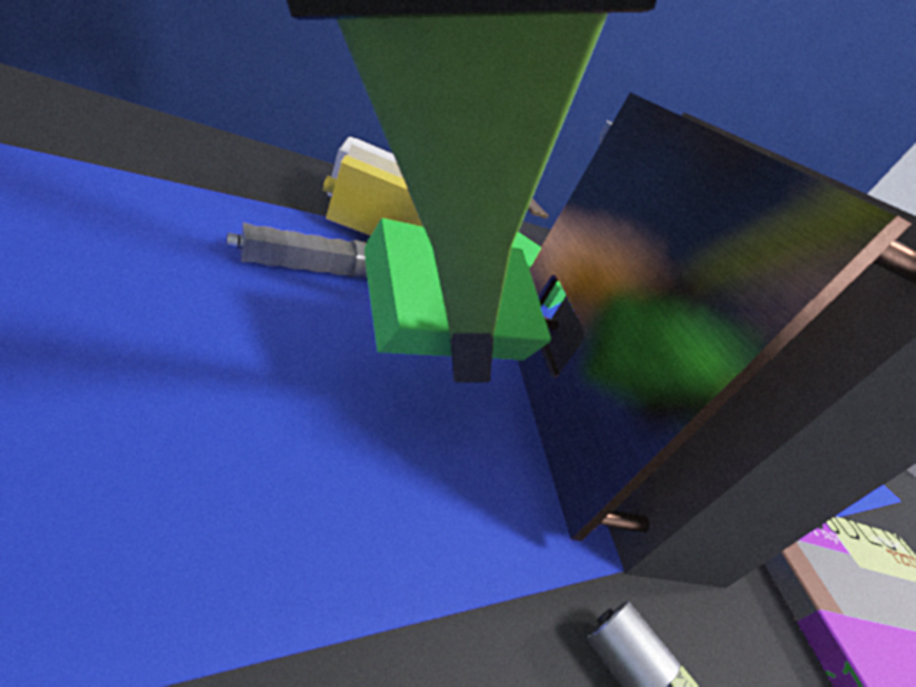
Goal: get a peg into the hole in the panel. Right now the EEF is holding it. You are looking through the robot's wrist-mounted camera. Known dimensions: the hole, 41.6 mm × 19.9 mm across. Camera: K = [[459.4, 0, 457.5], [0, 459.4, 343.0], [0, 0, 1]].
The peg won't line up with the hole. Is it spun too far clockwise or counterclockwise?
It's spun 22° too far clockwise.
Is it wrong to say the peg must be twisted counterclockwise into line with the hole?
No
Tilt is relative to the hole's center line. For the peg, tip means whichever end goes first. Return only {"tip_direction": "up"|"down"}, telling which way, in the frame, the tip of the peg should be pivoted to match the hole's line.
{"tip_direction": "down"}
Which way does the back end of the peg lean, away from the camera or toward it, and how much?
Toward the camera, 16 degrees.
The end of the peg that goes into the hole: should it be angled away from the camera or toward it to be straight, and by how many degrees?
Toward the camera, 16°
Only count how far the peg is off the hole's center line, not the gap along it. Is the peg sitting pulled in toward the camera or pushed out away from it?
Pulled in toward the camera, 4.8 mm.
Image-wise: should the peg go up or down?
Down
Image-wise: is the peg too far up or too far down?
Too far up
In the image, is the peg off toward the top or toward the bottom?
Top
